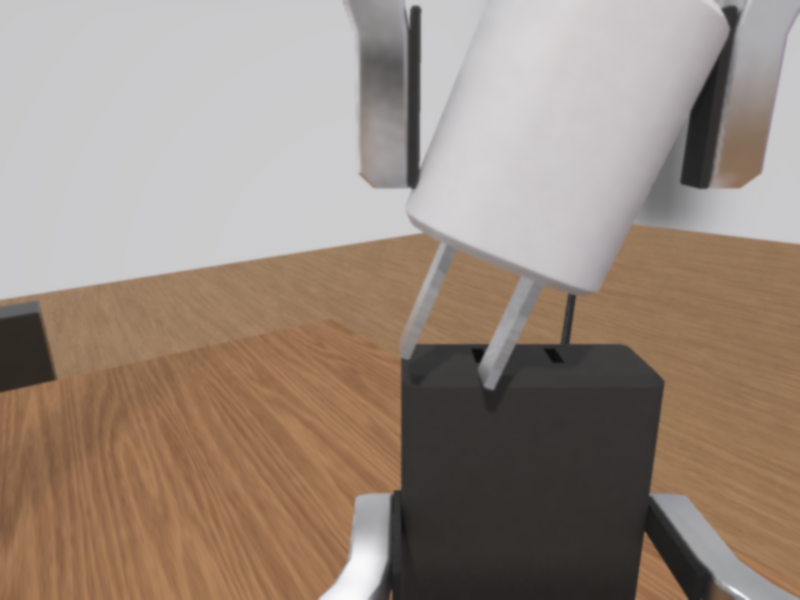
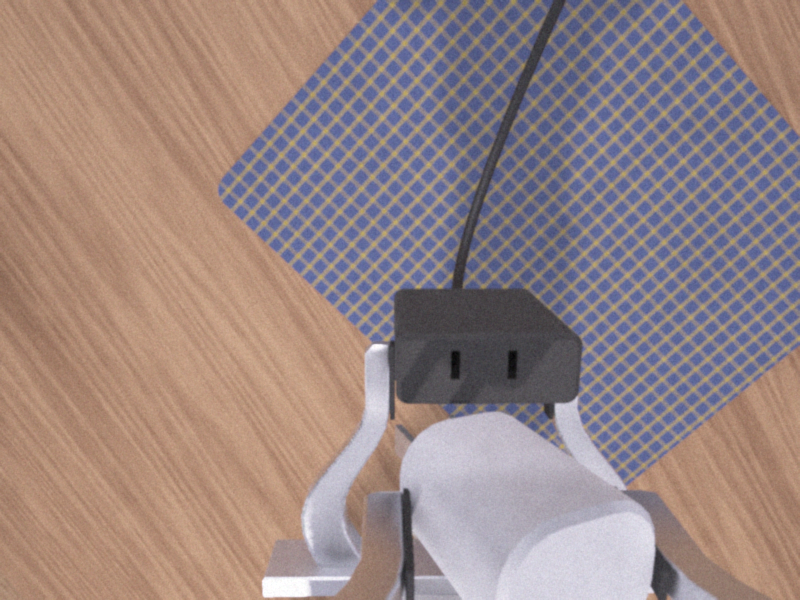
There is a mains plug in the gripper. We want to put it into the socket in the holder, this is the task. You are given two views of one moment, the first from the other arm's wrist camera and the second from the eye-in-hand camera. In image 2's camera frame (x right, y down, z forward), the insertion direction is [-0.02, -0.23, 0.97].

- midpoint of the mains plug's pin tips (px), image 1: [444, 366]
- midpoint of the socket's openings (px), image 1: [516, 355]
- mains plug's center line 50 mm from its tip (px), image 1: [602, 15]
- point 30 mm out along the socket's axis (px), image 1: [527, 176]
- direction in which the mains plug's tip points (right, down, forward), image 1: [-0.37, 0.89, 0.25]
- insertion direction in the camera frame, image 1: [0.00, 0.96, 0.27]
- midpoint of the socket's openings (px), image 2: [484, 365]
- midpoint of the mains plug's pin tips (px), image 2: [423, 432]
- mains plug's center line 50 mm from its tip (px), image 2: [571, 575]
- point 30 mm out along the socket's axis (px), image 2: [511, 423]
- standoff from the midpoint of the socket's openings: 3.9 mm
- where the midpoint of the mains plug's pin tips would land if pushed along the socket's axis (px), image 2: [422, 424]
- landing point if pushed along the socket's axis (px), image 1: [443, 391]

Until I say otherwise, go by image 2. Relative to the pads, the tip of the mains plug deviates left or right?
left

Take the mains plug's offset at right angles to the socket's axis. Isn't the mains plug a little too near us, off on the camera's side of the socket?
No

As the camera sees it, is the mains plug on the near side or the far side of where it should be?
the far side

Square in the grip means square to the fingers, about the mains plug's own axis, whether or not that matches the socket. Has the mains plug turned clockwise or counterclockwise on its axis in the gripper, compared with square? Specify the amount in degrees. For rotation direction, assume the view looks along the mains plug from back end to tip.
0 degrees

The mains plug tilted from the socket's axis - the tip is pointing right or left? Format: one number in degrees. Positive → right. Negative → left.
-21

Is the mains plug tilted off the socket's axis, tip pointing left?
yes
